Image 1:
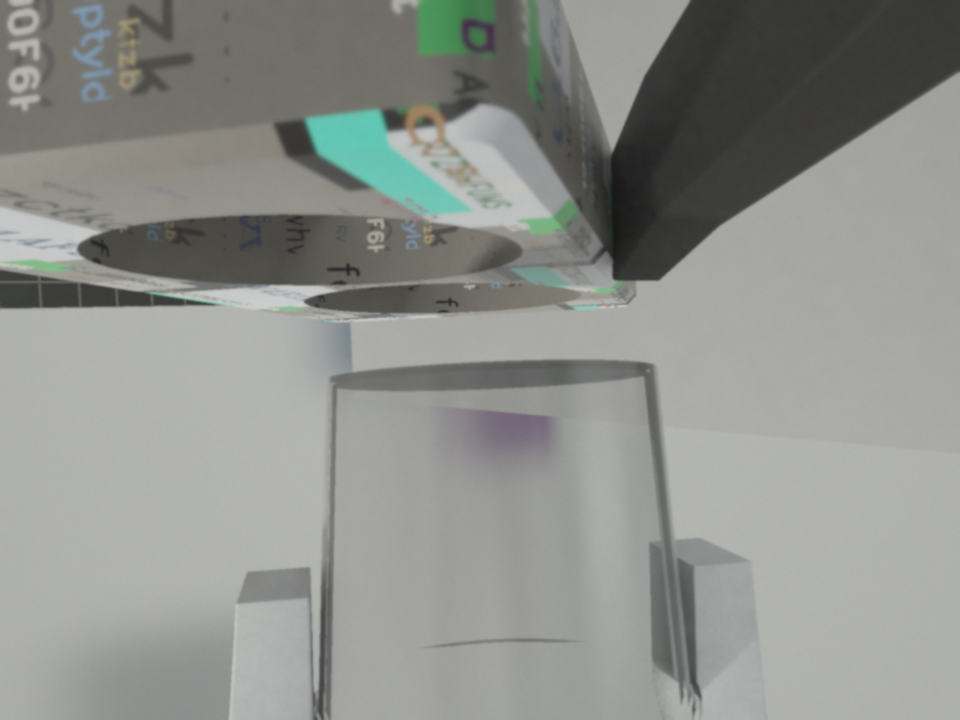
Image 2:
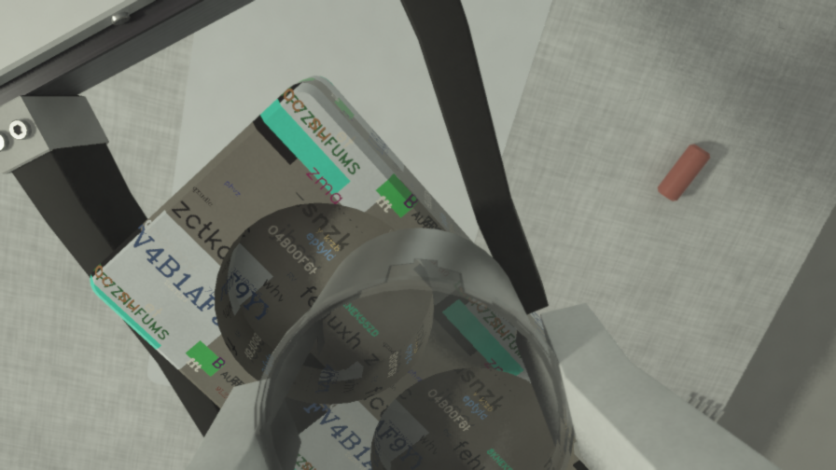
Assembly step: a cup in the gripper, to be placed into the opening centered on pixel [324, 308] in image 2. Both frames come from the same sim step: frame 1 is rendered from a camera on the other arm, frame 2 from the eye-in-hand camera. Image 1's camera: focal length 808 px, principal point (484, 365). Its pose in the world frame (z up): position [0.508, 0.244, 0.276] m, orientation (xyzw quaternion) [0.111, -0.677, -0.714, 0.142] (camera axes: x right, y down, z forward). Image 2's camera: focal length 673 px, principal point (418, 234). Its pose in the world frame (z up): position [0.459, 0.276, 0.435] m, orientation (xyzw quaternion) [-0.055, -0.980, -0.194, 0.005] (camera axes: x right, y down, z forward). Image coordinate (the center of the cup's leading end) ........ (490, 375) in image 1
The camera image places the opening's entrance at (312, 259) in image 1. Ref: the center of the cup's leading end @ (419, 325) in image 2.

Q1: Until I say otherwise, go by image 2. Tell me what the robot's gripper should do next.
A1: Tilt the cup's tail end 3° away from the camera, pivoting on its leading end. Shift the cup 26.0 mm left and 8.5 mm away from the camera. Then push it straight in.
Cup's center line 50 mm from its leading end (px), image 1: (504, 700)
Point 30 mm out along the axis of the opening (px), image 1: (317, 463)
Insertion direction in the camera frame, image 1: [-0.03, -1.00, 0.02]
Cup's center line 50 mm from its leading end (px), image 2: (413, 430)
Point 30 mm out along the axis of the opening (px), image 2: (306, 360)
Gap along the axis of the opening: 17.8 mm
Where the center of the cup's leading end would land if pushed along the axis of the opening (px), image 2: (420, 297)
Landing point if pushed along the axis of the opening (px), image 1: (487, 263)

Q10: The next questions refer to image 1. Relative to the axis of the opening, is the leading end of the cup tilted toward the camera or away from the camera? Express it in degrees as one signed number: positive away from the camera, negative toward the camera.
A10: 3

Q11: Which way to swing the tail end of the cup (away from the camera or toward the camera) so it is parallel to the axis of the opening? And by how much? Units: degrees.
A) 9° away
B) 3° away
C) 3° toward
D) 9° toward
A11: B
